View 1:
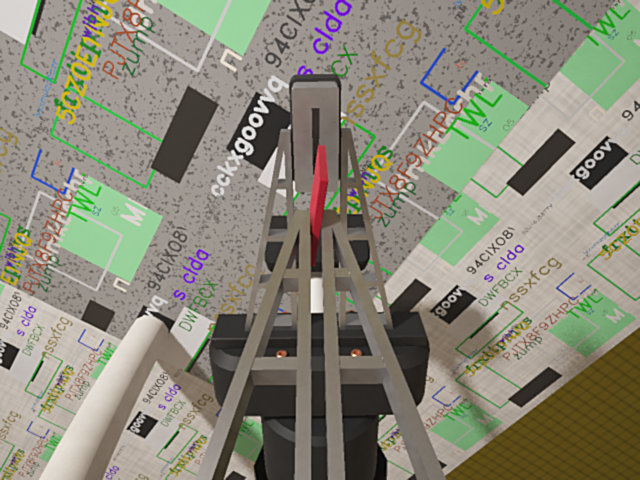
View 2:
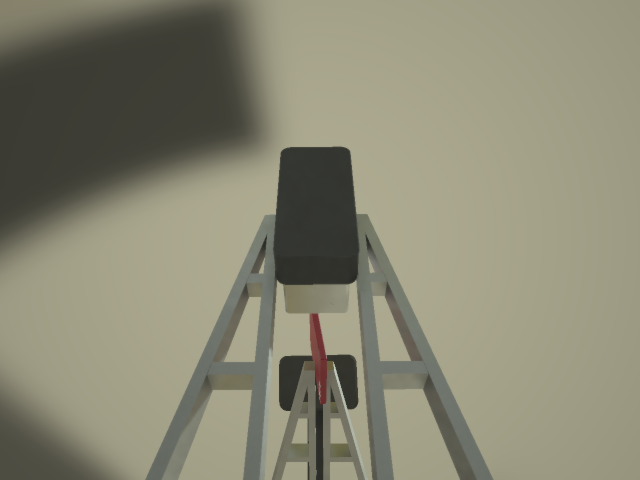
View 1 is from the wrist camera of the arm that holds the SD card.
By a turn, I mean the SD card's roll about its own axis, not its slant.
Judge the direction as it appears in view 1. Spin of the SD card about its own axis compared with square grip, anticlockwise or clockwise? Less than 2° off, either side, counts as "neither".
clockwise
